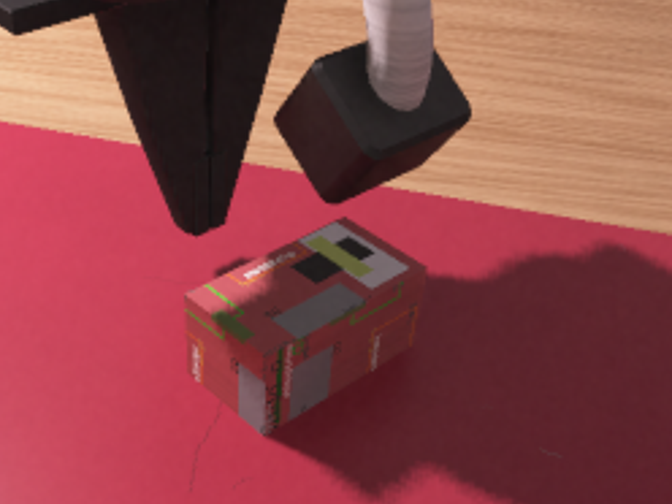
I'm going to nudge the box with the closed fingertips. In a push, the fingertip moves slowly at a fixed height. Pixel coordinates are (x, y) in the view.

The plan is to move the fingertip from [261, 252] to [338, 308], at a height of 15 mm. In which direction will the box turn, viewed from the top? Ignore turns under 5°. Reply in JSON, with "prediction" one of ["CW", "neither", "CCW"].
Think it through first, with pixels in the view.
In the view, it goes mostly right.
The center of mass is at [306, 320].
The push's line passes above the center of mass.
Pushing right, above the center of mass, turns it clockwise.
Answer: {"prediction": "CW"}
